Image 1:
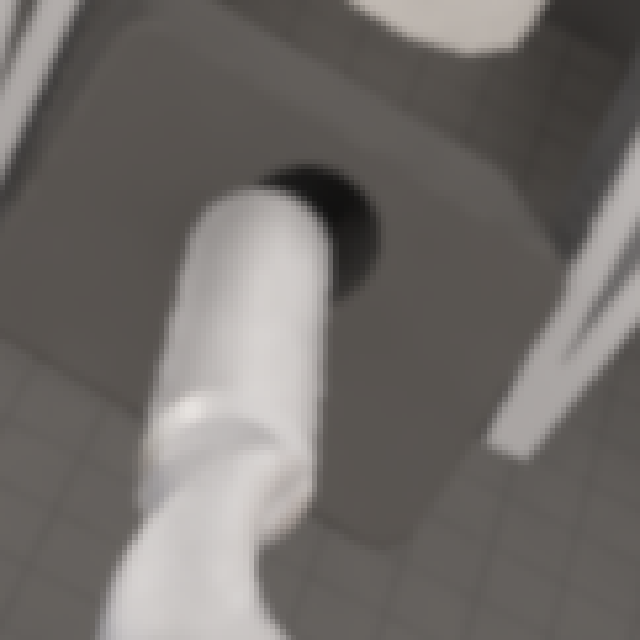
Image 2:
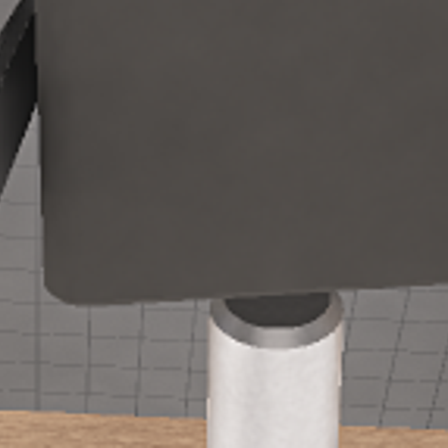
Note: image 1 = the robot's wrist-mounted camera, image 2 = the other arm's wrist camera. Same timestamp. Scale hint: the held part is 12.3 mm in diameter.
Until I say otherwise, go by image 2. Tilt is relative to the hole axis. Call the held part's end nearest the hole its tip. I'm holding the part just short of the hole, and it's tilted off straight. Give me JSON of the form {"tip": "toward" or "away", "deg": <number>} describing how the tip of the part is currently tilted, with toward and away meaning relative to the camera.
{"tip": "toward", "deg": 7}

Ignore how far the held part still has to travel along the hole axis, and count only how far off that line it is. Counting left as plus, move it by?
-4 mm

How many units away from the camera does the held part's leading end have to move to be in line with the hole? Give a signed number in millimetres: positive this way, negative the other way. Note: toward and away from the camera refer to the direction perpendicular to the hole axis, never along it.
-2

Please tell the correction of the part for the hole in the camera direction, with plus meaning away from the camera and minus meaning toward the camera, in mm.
-2 mm

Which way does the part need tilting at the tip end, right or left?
Left

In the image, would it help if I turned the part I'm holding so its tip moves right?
No
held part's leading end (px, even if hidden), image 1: (259, 253)
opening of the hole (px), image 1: (306, 237)
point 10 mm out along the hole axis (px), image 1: (312, 261)
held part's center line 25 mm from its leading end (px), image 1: (245, 346)
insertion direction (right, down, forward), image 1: [0.02, -0.22, 0.98]
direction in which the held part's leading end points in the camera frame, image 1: [0.10, -0.30, 0.95]
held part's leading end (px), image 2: (277, 295)
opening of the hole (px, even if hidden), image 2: (322, 238)
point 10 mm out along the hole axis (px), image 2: (322, 341)
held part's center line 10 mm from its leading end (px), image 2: (274, 388)
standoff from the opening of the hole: 6 mm
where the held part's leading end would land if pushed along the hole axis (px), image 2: (276, 228)
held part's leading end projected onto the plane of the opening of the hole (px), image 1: (256, 238)

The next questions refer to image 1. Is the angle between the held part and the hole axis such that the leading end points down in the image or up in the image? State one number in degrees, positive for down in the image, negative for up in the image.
-5
